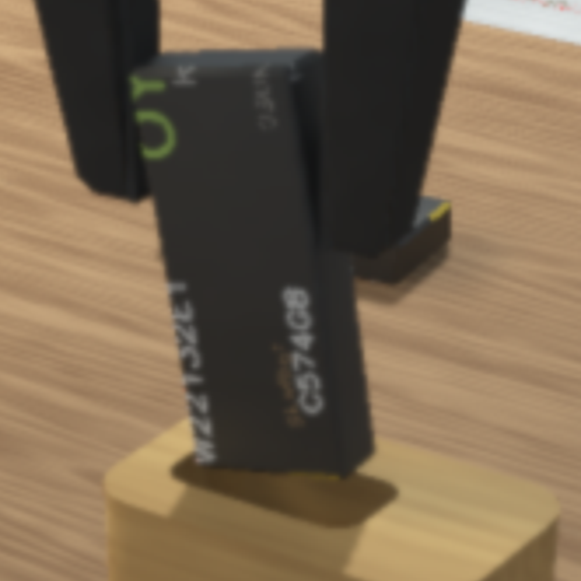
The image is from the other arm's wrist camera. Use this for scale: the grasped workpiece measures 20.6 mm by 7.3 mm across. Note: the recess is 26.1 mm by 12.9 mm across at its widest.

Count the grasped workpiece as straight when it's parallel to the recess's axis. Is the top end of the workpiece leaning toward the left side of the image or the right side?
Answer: Left side
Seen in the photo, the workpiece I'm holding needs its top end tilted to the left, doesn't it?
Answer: No
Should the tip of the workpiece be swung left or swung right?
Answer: It should be swung left.
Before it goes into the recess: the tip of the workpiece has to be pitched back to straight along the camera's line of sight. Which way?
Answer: Away from the lens
